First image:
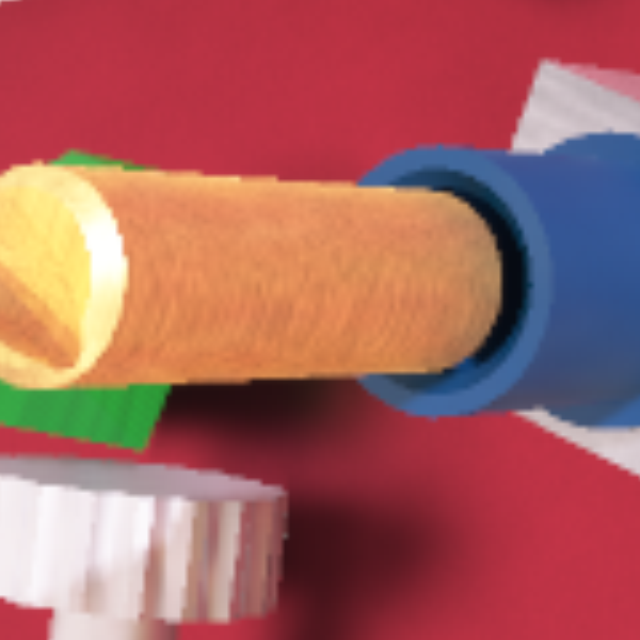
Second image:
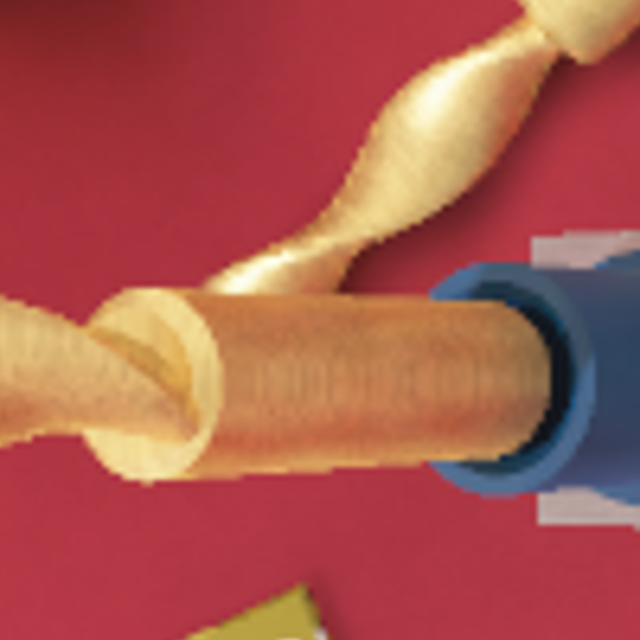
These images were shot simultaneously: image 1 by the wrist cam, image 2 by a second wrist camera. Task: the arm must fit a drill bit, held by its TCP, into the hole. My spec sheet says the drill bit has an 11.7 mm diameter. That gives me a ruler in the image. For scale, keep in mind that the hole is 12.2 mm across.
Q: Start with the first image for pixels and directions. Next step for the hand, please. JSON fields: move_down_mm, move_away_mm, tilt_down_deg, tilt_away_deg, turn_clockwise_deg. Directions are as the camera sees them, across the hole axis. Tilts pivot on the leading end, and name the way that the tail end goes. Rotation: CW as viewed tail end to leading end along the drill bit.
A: {"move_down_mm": 0.0, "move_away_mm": 0.1, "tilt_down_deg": 0, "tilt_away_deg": 0, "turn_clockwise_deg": 0}
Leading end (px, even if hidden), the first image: x=434, y=281
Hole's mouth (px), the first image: x=434, y=281
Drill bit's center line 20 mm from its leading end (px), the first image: x=246, y=279
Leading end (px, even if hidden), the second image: x=492, y=379
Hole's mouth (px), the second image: x=494, y=378
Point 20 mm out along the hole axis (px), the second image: x=330, y=379
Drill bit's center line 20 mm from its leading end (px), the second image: x=328, y=381
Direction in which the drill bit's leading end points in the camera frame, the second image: [0.47, -0.01, 0.89]
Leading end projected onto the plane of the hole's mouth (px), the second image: x=493, y=379
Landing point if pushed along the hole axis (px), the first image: x=435, y=281
